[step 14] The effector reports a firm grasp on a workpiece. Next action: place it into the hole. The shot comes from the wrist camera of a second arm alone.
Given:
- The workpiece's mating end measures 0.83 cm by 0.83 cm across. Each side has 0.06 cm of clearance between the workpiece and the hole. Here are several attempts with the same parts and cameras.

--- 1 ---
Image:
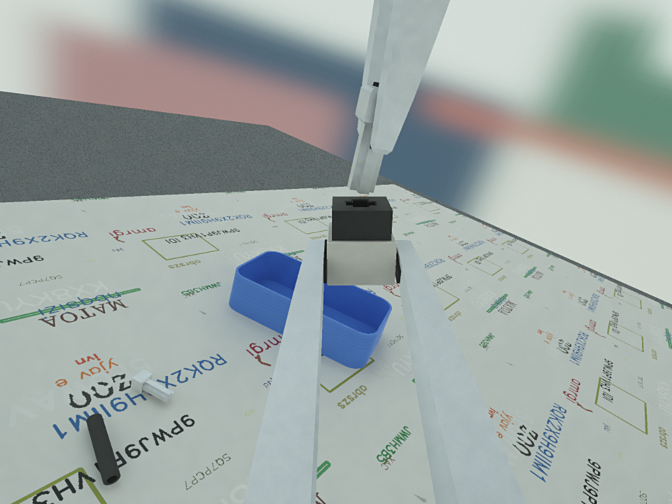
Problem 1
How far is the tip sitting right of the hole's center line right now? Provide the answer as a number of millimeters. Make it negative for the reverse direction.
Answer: -0.2
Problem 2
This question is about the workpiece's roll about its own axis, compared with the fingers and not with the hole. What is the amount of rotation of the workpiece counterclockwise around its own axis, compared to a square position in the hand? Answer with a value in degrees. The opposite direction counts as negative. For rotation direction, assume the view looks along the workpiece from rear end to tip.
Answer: 1
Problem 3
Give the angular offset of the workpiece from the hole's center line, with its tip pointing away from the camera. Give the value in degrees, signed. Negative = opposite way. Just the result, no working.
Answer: 5
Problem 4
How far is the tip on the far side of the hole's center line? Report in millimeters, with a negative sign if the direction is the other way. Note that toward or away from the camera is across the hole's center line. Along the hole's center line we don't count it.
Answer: 7.7
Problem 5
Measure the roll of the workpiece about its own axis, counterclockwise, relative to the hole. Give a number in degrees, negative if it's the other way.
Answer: 12

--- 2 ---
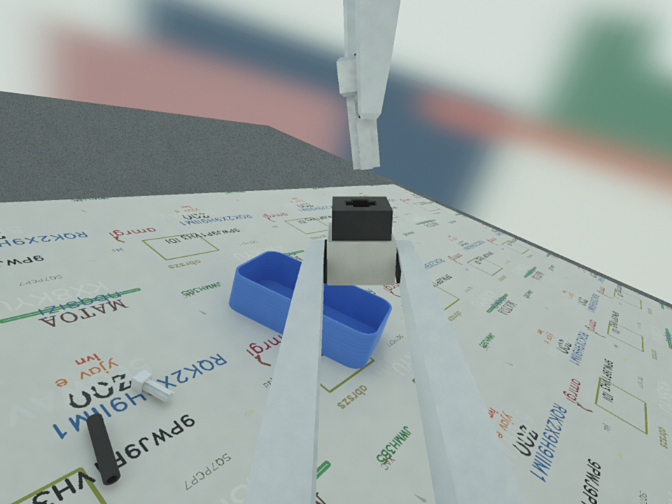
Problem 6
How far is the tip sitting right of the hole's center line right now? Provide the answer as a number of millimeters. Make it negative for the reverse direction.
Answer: 1.6
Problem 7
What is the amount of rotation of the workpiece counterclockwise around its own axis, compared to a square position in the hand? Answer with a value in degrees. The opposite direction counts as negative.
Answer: -8
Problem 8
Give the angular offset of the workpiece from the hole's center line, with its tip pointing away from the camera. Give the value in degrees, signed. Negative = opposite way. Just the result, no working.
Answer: 0
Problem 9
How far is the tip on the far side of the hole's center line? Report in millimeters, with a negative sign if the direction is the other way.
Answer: 3.2
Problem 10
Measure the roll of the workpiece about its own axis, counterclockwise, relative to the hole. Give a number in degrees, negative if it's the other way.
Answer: -1

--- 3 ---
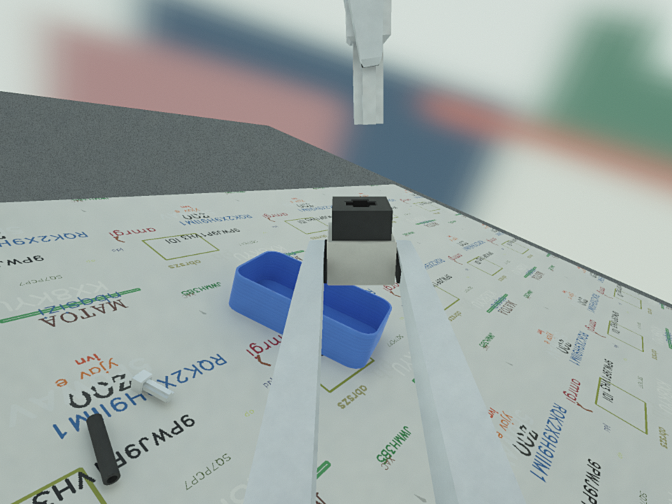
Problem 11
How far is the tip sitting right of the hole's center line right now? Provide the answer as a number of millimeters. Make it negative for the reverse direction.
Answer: 1.8
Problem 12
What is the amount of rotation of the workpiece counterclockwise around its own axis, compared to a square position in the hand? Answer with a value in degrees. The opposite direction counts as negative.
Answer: 0
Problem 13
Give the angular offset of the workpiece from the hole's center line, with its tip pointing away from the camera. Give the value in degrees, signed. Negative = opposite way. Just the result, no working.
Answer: -1
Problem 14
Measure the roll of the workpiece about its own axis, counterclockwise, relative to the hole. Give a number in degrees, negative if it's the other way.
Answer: 0

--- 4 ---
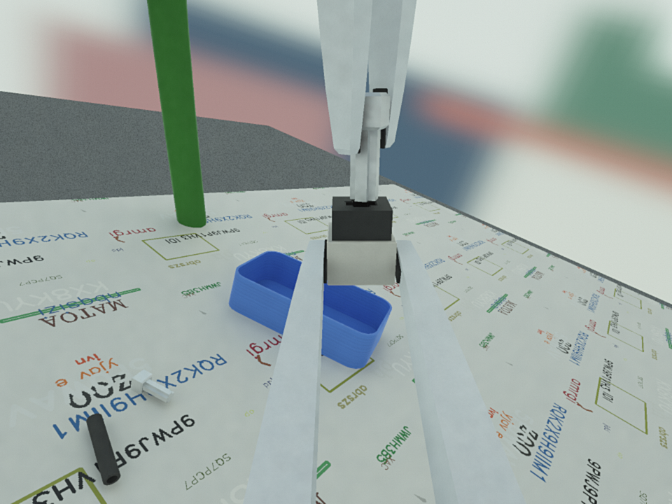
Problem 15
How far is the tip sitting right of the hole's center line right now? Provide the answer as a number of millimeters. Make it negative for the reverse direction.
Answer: 1.0
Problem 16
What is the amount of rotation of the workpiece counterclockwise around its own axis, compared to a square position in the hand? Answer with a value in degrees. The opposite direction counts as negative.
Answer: 18
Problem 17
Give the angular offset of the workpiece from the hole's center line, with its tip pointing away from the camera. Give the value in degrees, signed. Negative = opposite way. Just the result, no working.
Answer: 0
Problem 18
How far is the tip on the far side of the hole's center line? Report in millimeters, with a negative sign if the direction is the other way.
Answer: 1.4
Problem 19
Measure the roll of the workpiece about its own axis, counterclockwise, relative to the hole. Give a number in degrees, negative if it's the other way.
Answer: -19

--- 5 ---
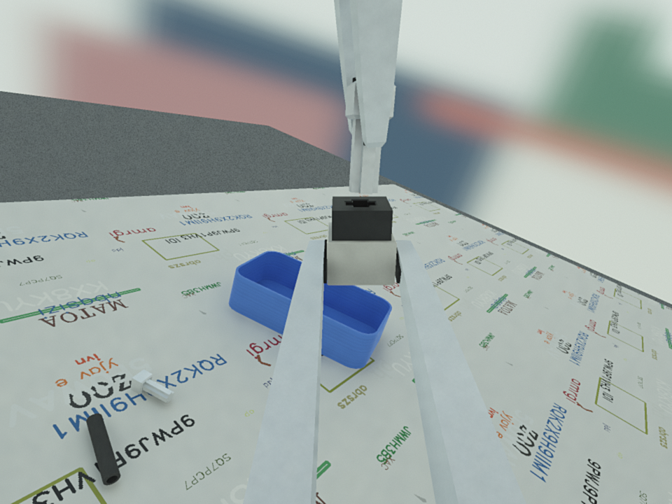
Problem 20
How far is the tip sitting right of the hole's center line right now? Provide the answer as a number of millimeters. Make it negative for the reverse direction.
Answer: 0.6
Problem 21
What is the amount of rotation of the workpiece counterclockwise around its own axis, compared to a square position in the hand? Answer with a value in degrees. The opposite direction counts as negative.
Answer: 0
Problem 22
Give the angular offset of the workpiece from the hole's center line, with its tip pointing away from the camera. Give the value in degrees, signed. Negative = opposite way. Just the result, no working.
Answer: -5
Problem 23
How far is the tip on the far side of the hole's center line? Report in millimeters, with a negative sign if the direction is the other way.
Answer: -1.3
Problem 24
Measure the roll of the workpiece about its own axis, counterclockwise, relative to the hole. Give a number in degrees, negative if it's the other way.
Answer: 10

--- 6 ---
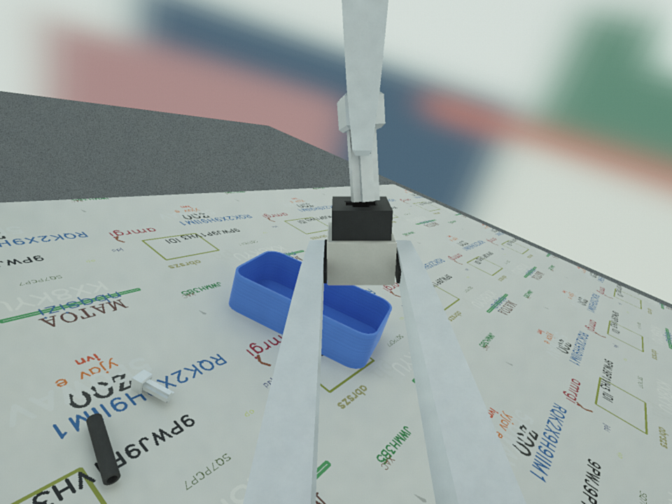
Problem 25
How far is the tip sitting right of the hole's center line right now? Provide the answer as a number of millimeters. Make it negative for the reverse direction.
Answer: 1.4
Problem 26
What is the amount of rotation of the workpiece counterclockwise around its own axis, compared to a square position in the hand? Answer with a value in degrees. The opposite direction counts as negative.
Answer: 17
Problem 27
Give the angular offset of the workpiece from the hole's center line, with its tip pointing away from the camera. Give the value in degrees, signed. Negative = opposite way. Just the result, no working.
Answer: -10
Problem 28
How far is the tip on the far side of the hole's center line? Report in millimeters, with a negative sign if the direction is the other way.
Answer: -1.0
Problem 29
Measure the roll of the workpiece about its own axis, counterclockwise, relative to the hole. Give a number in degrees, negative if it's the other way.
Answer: 11

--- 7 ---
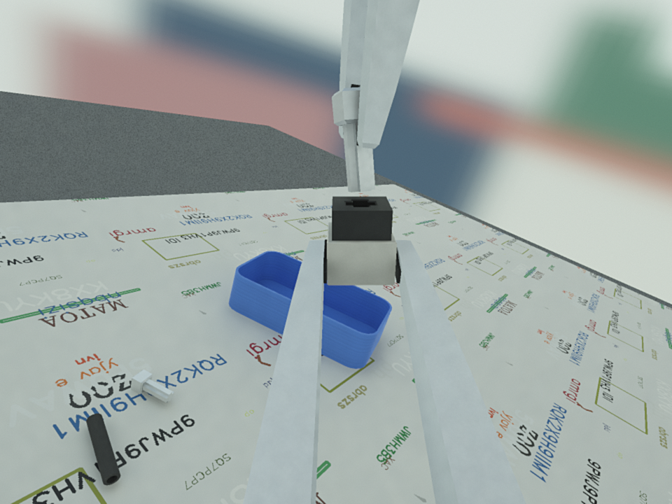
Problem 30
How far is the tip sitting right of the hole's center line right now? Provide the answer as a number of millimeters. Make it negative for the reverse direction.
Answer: 0.2
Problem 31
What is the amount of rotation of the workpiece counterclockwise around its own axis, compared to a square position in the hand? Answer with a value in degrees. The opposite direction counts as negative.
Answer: 0
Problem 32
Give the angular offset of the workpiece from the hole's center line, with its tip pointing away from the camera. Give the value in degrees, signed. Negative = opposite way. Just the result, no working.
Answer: -7
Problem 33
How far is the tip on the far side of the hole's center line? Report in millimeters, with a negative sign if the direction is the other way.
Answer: 7.8
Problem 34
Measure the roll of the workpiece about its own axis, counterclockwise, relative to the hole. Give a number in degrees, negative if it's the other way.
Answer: 17

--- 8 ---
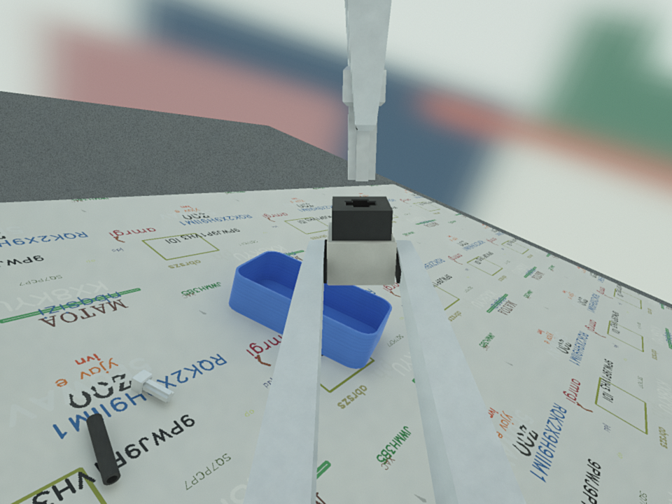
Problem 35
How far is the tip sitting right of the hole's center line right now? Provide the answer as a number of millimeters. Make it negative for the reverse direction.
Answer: 0.0
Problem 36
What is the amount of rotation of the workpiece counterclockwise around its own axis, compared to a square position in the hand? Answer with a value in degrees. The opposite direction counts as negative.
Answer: 0
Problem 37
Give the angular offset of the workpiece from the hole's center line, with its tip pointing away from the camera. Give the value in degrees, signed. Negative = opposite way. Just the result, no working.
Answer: 0
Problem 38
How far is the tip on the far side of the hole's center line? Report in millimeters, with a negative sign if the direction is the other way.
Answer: 0.0
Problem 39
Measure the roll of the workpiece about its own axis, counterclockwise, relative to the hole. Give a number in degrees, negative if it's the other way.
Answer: 0
